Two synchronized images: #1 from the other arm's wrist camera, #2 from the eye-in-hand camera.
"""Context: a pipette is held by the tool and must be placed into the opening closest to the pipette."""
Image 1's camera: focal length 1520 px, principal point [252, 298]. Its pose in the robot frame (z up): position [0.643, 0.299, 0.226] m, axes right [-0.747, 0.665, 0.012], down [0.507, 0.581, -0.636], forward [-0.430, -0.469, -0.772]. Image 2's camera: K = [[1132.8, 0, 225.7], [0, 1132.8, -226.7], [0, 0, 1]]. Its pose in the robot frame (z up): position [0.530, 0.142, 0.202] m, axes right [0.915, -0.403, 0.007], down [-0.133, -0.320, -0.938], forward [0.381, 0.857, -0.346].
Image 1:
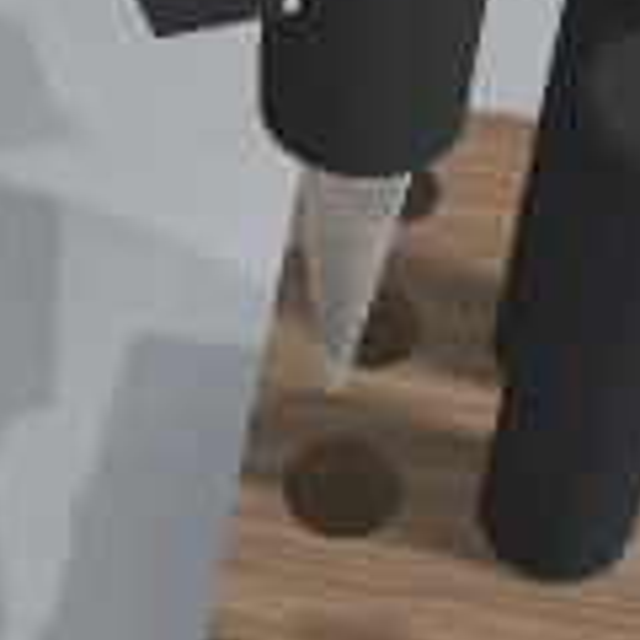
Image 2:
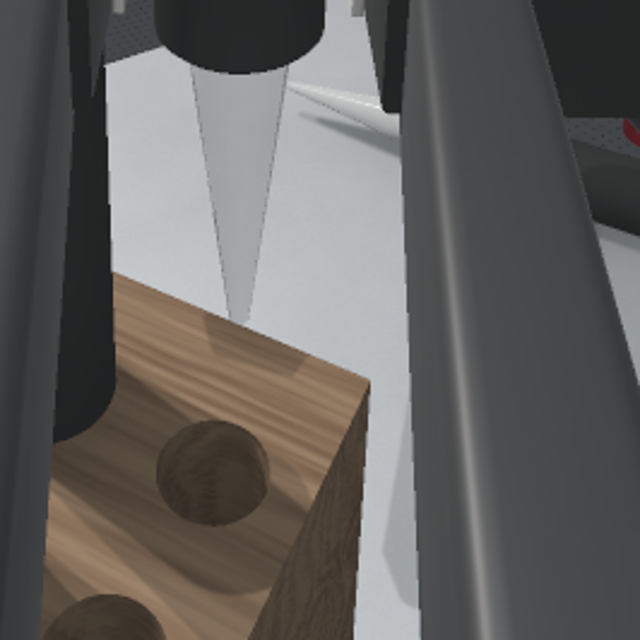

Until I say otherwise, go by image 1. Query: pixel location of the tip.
[333, 384]
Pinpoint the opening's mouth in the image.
[342, 487]
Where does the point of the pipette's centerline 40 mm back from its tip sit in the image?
[362, 102]
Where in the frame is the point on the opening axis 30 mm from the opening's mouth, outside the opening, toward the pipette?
[359, 328]
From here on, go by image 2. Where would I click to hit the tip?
[238, 317]
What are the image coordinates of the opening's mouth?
[213, 470]
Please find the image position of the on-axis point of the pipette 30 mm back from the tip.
[239, 101]
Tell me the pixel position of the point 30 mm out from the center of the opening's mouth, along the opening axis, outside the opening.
[214, 278]
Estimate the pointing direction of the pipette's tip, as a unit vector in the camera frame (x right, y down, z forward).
[0.00, 0.94, 0.34]
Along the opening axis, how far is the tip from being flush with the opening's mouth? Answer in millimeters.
23 mm
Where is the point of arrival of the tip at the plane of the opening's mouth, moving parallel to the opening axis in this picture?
[236, 462]
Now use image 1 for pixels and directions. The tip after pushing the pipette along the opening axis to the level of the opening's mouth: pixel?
[322, 502]
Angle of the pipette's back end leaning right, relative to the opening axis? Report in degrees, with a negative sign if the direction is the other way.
1
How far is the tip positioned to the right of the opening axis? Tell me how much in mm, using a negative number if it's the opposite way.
-2
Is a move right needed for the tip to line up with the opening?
Yes
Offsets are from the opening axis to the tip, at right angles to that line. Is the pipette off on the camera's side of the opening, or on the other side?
the camera's side
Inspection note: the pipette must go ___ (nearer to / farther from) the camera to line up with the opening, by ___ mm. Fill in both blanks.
Farther from, 2 mm
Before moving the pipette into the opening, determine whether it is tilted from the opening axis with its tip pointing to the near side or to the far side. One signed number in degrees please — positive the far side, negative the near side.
0
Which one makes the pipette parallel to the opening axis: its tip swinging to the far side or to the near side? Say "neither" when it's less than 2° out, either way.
neither
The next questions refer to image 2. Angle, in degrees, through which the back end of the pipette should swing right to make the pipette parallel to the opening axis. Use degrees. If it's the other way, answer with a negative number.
1
